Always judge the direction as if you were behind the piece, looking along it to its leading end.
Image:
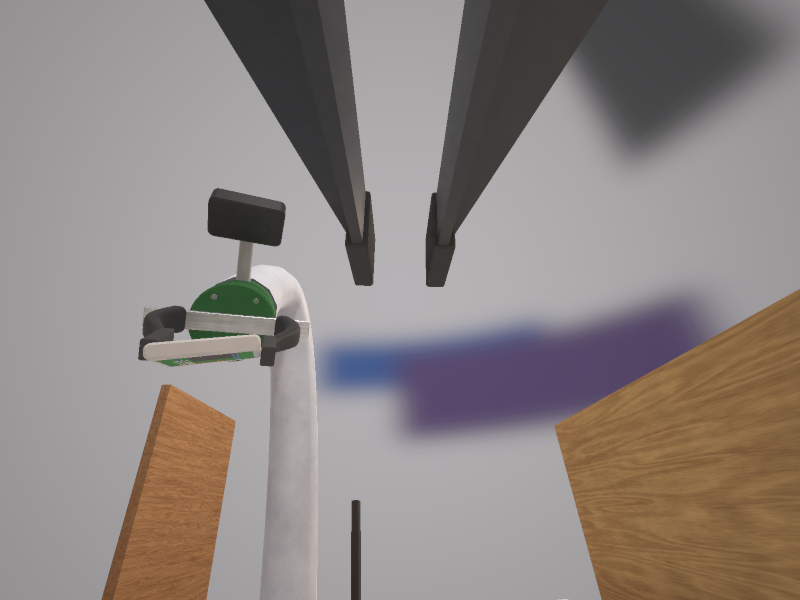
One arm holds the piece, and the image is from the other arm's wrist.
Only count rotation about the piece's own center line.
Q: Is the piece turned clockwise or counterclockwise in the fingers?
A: Clockwise
